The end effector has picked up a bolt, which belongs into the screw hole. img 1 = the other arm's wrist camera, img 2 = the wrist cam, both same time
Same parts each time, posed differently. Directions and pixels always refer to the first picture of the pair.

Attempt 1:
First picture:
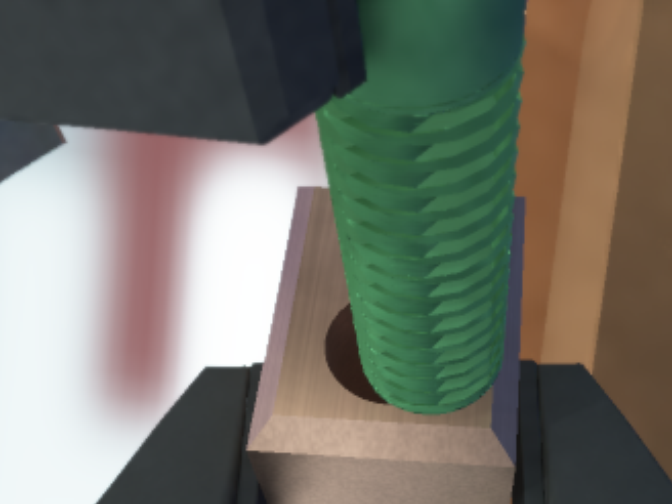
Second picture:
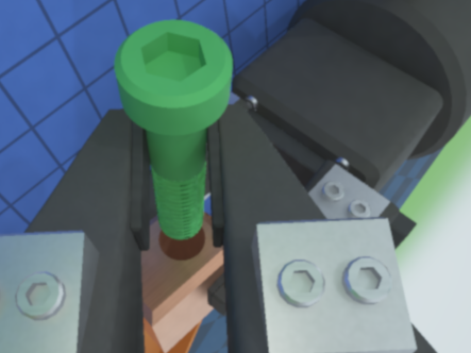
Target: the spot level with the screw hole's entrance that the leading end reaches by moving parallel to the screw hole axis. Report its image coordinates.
(432, 372)
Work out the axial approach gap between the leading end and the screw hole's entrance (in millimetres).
2.2 mm

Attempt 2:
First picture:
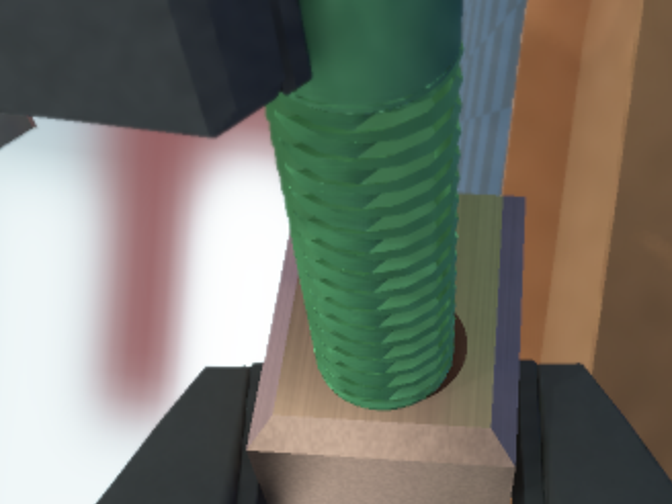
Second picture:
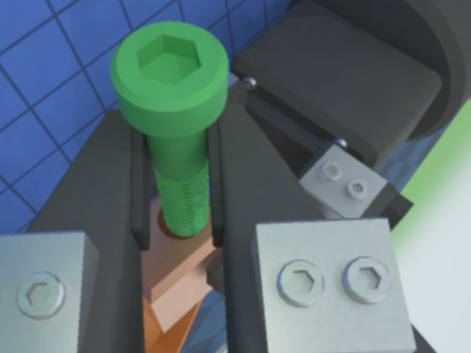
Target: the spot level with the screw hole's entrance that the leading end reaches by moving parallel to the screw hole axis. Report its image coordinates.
(385, 356)
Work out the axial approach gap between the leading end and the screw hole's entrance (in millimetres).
0.2 mm

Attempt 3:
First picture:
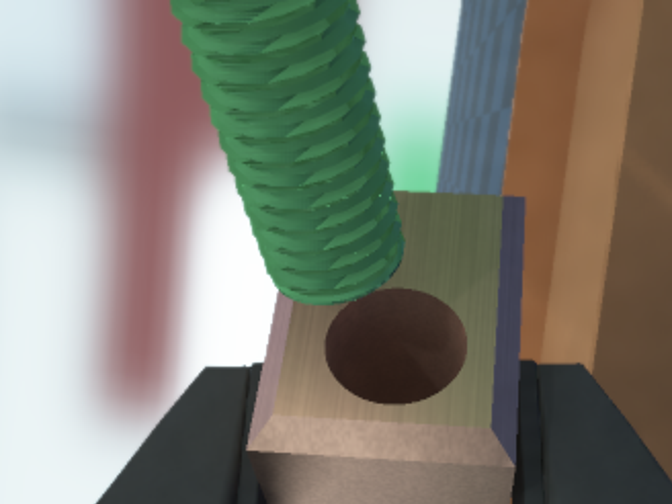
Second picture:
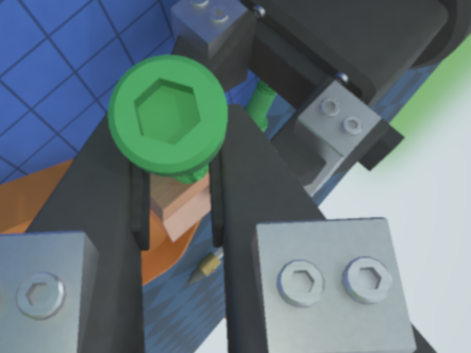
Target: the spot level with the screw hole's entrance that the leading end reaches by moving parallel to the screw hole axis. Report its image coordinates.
(342, 300)
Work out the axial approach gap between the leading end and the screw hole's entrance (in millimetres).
5.2 mm

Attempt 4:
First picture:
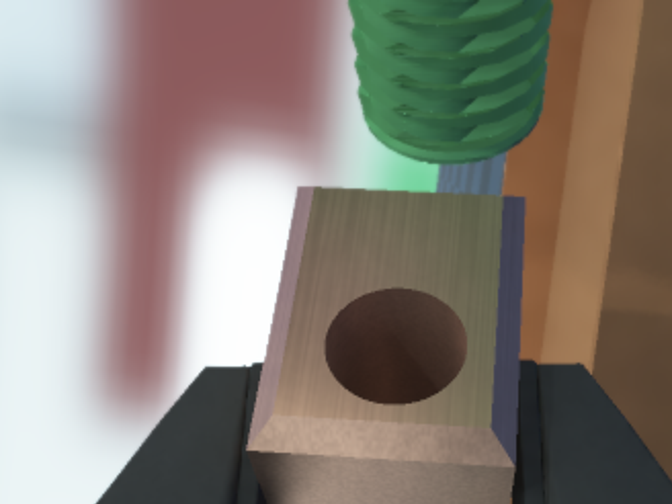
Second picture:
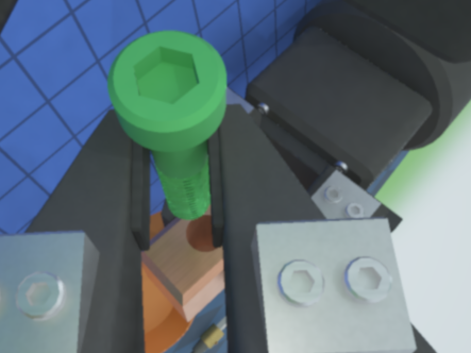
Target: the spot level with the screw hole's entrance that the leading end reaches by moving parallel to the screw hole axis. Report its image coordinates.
(447, 330)
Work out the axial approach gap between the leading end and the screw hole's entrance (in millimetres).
23.3 mm

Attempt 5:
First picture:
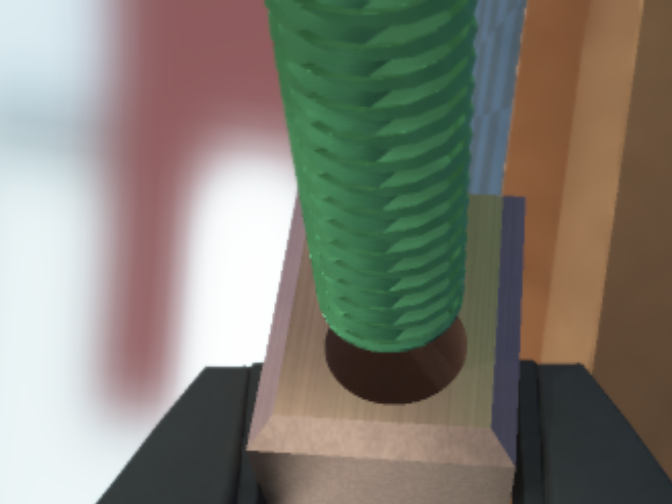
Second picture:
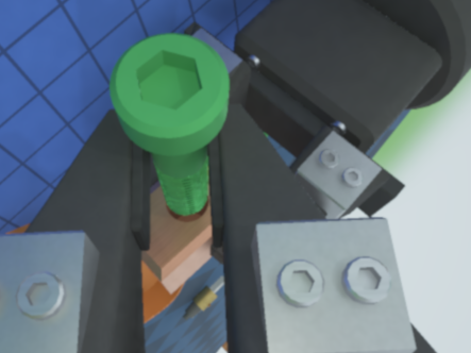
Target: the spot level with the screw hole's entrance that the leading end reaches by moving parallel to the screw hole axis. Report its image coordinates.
(394, 343)
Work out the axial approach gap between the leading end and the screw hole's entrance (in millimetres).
6.2 mm
